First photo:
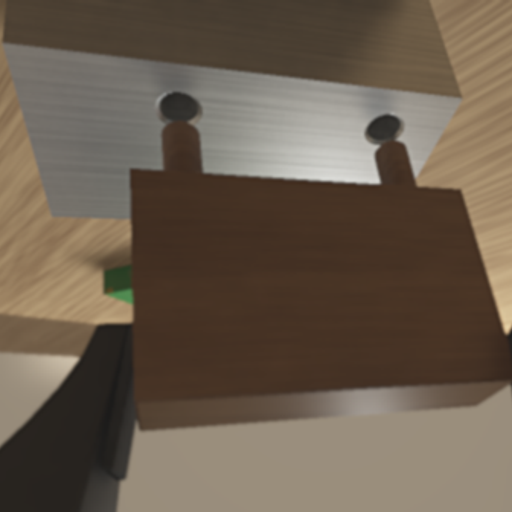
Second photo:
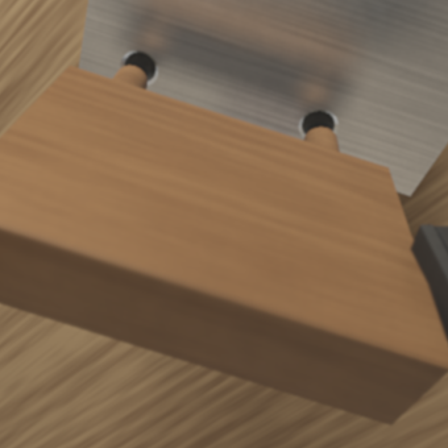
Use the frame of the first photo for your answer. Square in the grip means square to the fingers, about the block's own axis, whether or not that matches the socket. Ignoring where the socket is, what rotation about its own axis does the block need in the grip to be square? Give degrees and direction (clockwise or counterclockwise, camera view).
15° counterclockwise
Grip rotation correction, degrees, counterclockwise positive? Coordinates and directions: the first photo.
+15°
